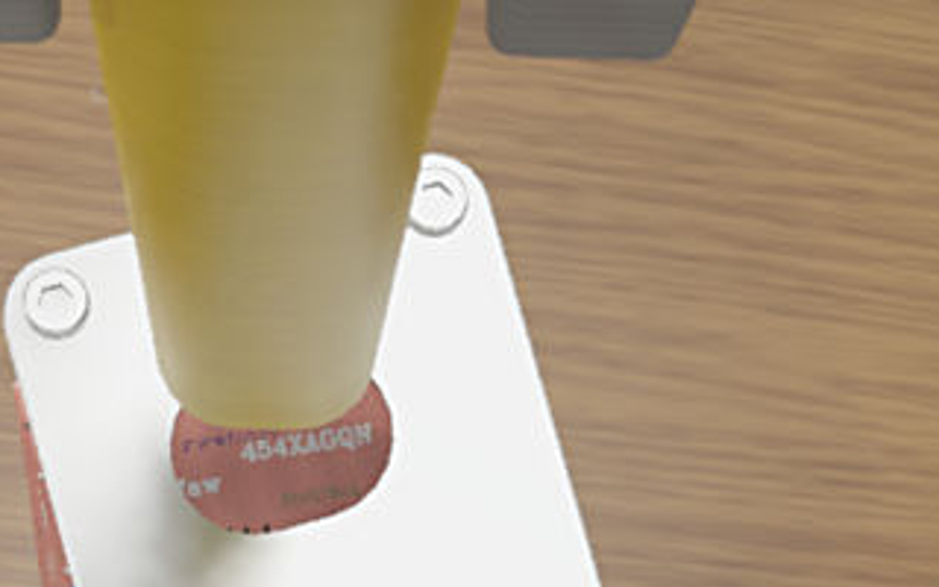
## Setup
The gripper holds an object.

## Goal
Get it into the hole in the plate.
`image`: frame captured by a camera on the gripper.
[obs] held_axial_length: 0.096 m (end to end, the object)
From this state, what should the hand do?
Swing the object's tail end 3° away from the camera, pivoting on its tip. Roll it 17° counterclockwise, as seen from its tail end. Shift the object 2 mm right and 2 mm towards the camera. Then slide it straight in.
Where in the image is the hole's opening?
(282, 440)
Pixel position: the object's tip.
(265, 349)
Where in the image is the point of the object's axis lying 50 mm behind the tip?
(270, 146)
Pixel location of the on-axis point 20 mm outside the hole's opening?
(285, 378)
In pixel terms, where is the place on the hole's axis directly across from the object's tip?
(285, 377)
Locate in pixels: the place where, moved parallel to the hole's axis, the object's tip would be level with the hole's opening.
(264, 415)
